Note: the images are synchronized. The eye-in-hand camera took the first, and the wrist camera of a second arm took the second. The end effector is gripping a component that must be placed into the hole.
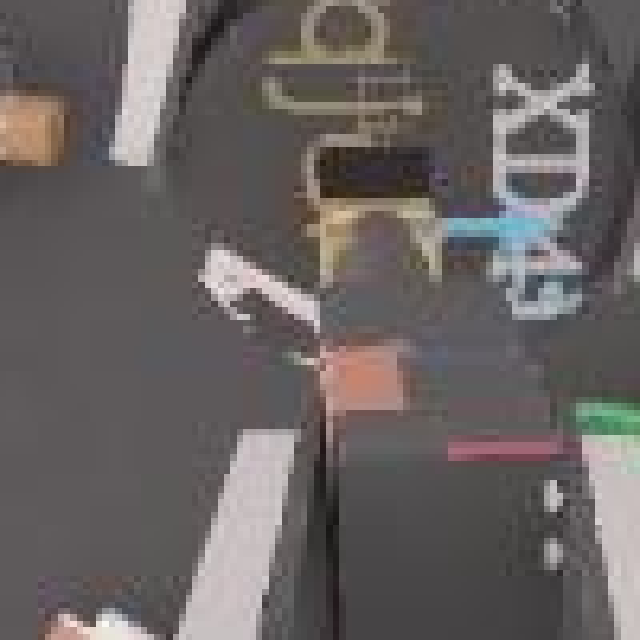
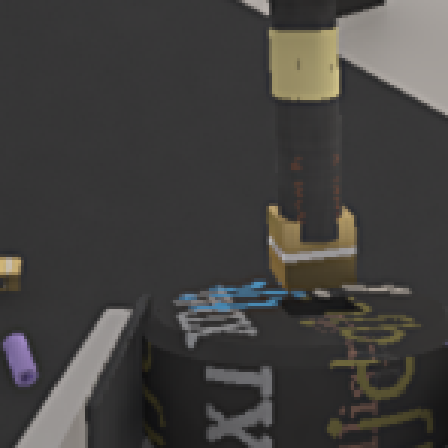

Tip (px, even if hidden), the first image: (373, 251)
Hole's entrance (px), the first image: (374, 198)
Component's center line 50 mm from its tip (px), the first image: (419, 477)
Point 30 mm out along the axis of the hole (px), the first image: (377, 349)
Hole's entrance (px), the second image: (318, 305)
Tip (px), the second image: (312, 278)
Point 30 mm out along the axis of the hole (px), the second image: (317, 98)
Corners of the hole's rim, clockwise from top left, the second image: (274, 299), (344, 295), (365, 311), (290, 316)
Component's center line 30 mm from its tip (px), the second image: (305, 78)
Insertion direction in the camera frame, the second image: [0.00, 1.00, 0.06]
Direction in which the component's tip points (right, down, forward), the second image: [0.04, 0.98, 0.19]
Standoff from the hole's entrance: 3.1 mm
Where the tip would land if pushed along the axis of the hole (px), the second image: (312, 299)
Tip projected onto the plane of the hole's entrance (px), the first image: (373, 237)
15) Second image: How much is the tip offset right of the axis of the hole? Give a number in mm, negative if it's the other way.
-0.8
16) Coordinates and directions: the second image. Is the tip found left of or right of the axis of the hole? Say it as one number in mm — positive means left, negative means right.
0.8
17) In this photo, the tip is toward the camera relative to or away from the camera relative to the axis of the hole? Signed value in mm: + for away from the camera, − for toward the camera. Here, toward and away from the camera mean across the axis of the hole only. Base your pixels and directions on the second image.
4.0
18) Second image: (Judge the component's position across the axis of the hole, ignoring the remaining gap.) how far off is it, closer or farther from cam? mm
farther, 4.0 mm
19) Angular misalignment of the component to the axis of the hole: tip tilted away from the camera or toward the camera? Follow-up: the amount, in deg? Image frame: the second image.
Away, 7°
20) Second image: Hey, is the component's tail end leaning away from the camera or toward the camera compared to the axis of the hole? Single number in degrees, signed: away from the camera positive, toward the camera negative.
-7
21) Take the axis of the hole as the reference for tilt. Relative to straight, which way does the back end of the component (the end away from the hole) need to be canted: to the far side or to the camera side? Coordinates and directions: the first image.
Far side
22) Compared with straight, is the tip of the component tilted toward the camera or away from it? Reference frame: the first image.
The tip is tilted 7° away from the camera.
